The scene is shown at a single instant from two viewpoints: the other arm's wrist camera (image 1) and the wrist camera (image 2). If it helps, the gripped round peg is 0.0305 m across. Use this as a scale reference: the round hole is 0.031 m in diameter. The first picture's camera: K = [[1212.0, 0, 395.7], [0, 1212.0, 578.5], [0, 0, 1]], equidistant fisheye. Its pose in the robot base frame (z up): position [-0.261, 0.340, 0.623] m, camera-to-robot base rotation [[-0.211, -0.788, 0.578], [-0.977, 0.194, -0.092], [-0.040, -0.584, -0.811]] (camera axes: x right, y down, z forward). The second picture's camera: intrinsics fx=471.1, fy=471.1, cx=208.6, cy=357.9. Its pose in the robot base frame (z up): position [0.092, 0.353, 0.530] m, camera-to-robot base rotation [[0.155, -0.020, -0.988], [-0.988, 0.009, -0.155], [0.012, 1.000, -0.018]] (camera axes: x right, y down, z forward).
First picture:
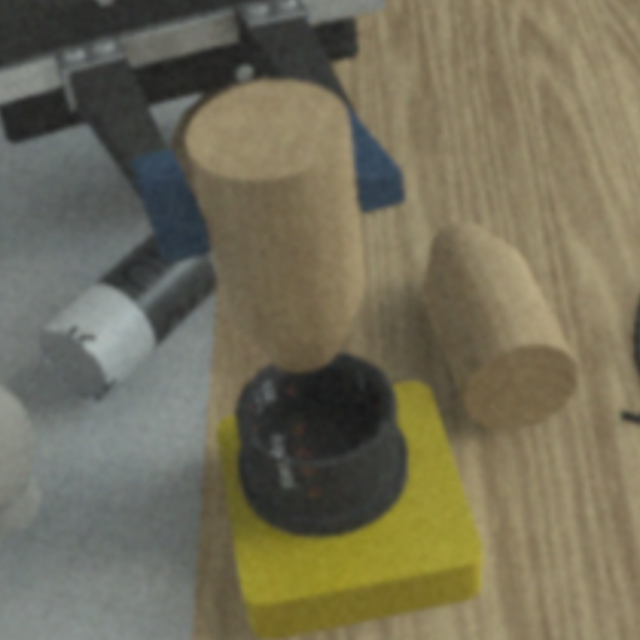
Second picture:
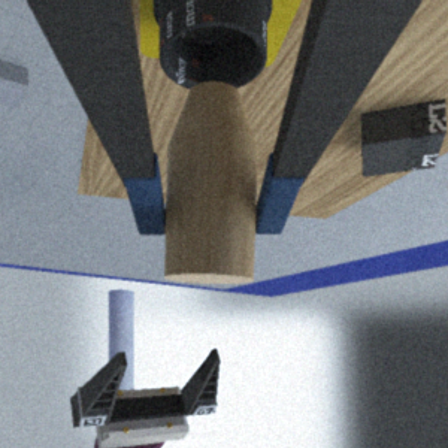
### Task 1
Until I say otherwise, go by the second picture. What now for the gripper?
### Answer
Tilt the gripped round peg's back end 2° to the right and 4° toward the viewer, pivoting on its leading end. Move the gripped round peg 5.4 mm away from the viewer. Then guide it straight in.
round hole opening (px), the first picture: (315, 404)
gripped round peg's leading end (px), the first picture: (302, 343)
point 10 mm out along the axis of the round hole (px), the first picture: (311, 373)
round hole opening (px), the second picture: (213, 62)
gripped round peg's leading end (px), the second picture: (214, 94)
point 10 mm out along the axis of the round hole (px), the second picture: (213, 90)
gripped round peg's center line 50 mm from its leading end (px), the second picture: (209, 246)
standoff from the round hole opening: 14.7 mm
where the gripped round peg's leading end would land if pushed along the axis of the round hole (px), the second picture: (213, 51)
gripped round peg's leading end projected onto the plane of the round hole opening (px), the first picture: (308, 389)

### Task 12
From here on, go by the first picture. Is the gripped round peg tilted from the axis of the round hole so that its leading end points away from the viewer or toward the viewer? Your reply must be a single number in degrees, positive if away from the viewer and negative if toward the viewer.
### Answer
5

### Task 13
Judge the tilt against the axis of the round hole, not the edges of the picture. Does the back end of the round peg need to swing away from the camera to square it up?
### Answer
Yes
